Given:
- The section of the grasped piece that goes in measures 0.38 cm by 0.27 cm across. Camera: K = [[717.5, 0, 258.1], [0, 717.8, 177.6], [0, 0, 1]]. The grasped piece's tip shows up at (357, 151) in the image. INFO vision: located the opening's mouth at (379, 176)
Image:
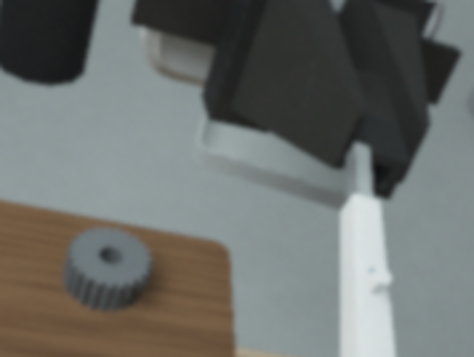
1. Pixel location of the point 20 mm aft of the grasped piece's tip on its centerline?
(361, 235)
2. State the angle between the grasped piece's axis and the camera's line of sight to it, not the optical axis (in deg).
43.4 degrees
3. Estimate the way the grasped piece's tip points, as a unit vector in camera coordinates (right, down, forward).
[0.06, -0.71, 0.70]
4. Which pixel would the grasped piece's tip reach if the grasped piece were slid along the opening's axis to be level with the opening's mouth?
(356, 147)
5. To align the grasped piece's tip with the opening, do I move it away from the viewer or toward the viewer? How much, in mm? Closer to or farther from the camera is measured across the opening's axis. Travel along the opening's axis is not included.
away, 7.1 mm
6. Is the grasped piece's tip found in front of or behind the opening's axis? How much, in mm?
in front, 7.1 mm
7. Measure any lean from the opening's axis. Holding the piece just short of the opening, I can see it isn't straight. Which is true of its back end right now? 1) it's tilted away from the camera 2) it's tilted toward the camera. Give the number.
1
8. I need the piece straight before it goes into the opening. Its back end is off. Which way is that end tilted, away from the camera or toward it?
Away from the camera.
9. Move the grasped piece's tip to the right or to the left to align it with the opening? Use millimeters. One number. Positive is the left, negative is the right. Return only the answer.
-2.9
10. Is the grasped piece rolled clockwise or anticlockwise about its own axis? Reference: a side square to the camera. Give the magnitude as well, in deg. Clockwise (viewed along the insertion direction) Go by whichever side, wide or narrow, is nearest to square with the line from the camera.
Can't tell exactly from this view: probably between 41.0 degrees clockwise and 4.0 degrees clockwise. A closer look or another angle would help.
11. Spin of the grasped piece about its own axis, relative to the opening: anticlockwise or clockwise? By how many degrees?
Unclear from this view: probably between 18.0 degrees clockwise and 19.0 degrees anticlockwise. I'd look again from closer, or from another side.
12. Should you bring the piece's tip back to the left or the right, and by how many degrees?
The left, 6.5°
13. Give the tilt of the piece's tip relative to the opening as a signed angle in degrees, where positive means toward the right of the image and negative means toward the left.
+6.5°
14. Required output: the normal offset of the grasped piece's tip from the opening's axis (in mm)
7.6 mm
